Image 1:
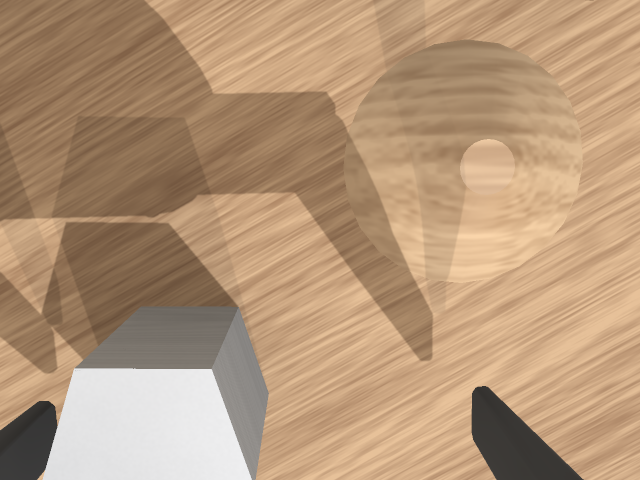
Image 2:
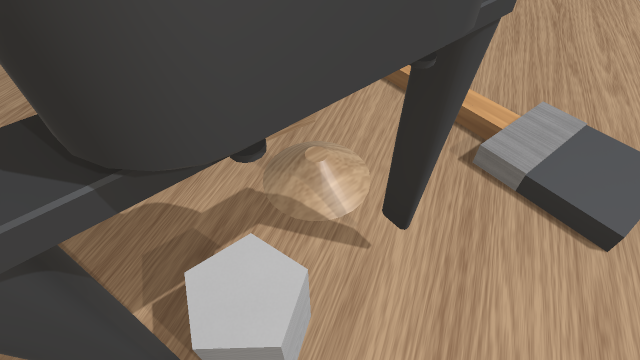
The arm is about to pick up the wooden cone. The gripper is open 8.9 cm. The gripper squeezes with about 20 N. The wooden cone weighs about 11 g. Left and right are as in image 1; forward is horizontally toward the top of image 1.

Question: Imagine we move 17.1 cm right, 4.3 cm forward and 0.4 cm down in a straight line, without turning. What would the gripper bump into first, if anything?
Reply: The pentagonal block
